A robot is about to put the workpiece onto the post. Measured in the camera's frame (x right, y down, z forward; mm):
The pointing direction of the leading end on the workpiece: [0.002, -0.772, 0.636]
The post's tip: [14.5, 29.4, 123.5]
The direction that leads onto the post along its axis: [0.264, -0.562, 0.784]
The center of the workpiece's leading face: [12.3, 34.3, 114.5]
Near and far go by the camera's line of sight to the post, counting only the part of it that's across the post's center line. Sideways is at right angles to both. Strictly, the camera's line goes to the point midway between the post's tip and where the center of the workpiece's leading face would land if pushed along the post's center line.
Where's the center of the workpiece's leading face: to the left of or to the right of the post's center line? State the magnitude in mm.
0 mm
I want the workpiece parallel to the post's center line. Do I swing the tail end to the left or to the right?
Left
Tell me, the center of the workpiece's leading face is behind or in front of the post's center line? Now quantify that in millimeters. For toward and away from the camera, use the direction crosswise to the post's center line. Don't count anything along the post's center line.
1 mm in front
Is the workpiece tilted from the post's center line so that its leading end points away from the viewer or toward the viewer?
Toward
